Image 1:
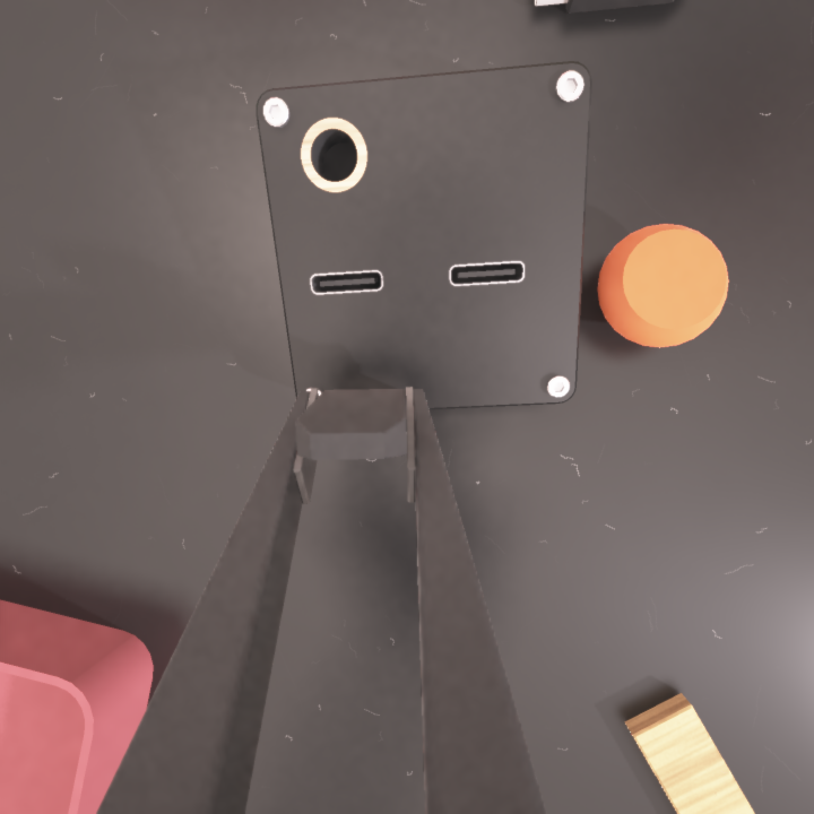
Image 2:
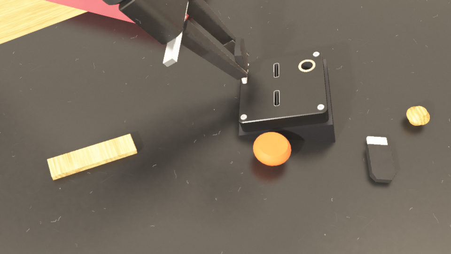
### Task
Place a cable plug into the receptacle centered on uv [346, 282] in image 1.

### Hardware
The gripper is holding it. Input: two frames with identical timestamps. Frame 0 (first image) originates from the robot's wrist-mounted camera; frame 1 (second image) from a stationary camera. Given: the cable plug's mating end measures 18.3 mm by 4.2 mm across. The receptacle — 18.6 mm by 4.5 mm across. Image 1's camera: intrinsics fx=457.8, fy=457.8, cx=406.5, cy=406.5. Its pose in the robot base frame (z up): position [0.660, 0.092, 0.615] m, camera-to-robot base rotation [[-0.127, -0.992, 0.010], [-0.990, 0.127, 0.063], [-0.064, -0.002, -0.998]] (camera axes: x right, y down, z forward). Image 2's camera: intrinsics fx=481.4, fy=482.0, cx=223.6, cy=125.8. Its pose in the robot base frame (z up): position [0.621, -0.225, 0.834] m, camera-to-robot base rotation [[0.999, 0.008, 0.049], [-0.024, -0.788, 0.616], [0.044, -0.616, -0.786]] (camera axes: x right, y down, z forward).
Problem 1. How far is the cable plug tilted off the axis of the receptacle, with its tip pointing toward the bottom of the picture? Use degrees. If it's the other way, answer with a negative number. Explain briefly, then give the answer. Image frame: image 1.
Tip at (368, 396)
30 mm back along its center line: (357, 422)
If it were straight, that would be at (350, 434)
The difference has a component of 12.2 px toward the top of the picture
At about 4.26 px/mm, that's 12.2 / 4.26 = 2.9 mm
Its tail end leans asin(2.9 / 30) = 6° that way, so its tip points toward the bottom of the picture
Answer: 6
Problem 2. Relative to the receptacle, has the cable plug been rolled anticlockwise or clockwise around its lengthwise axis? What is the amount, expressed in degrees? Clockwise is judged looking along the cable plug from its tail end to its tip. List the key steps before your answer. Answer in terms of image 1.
Across its tip, its midline runs from (335, 396) to (400, 395)
Matched to the receptacle, that would run from (336, 398) to (400, 394)
So it's rolled about 3° clockwise
Answer: 3° clockwise
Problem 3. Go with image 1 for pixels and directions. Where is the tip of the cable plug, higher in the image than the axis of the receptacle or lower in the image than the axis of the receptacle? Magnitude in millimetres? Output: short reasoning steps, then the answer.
Tip at (368, 396), receptacle at (346, 282)
Gap along the axis ≈ 0.8 mm
Pushed straight in, it lands at (368, 395)
Its miss has a component of 112.9 px toward the bottom of the picture
Scale that way ≈ 3.63 px/mm
Offset = 112.9 / 3.63 = 31.1 mm
Answer: 31.1 mm lower
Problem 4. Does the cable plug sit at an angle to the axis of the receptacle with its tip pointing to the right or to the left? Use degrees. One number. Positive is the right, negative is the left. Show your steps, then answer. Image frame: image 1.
Tip at (368, 396)
30 mm back along its center line: (357, 422)
If it were straight, that would be at (350, 434)
The difference has a component of 6.9 px to the right
At about 4.52 px/mm, that's 6.9 / 4.52 = 1.5 mm
Its tail end leans asin(1.5 / 30) = 3° that way, so its tip points to the left
Answer: -3
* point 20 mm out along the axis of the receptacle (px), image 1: (331, 286)
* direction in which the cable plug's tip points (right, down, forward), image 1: [0.00, -0.21, 0.98]
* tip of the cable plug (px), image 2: (245, 76)
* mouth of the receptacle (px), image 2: (276, 70)
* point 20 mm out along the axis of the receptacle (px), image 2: (272, 55)
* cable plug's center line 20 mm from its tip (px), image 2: (242, 63)
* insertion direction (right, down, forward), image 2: [0.26, 0.61, 0.75]
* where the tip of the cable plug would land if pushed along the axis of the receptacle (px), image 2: (245, 77)
